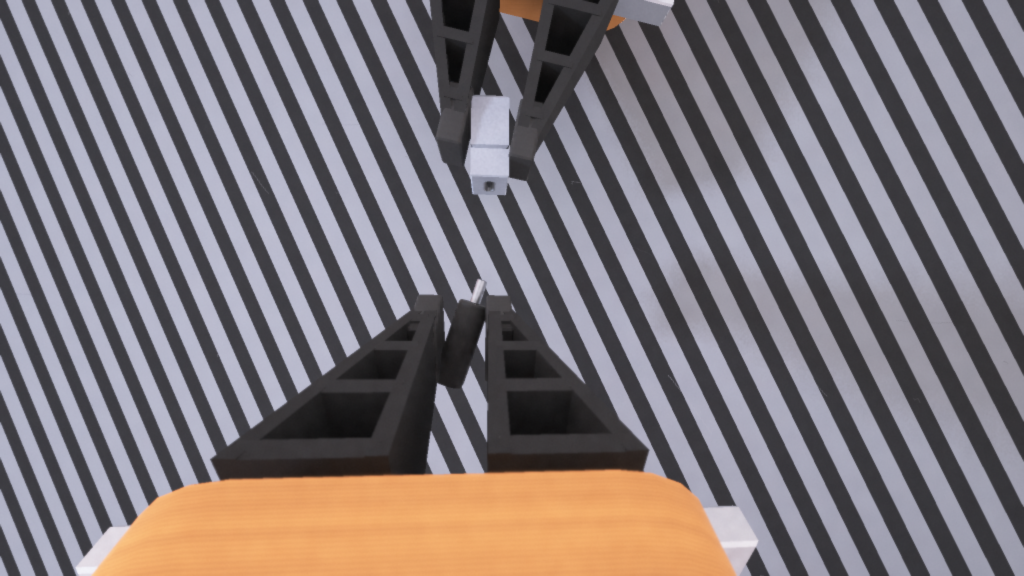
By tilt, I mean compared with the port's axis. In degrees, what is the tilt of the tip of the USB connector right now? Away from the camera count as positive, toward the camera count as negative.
-4°

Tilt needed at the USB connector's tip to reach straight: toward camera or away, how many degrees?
Away, 4°

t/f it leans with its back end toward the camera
false

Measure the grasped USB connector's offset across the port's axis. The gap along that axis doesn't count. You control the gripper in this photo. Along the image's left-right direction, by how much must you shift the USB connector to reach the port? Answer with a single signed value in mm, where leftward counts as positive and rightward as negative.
-1.6 mm

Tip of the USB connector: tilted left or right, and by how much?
Right by 18°

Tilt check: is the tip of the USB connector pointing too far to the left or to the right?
right

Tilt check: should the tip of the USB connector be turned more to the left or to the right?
left
